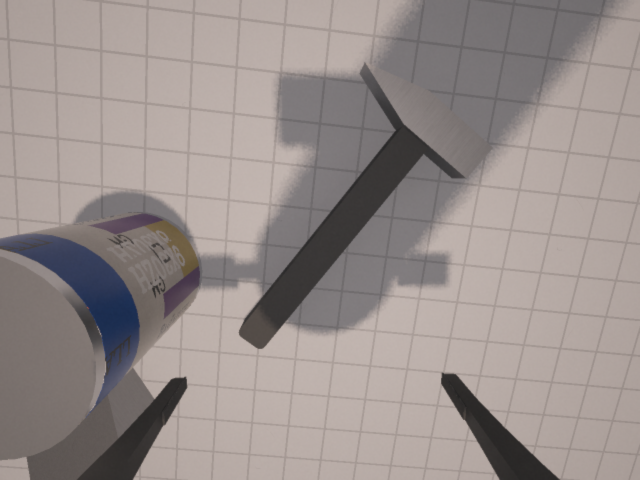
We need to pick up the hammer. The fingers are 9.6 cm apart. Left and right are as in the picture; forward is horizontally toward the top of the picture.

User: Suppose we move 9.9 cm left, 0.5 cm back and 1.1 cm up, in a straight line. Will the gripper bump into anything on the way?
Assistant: Yes
